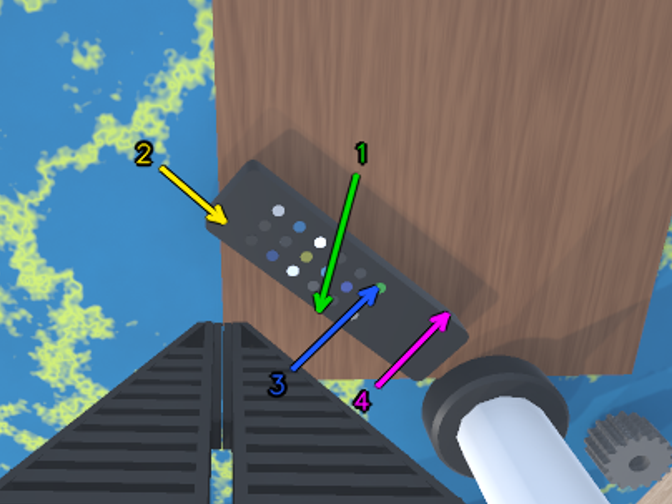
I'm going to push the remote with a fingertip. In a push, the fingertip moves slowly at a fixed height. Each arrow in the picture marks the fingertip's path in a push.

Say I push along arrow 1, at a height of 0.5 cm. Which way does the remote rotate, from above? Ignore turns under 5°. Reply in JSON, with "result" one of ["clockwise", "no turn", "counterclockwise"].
{"result": "counterclockwise"}
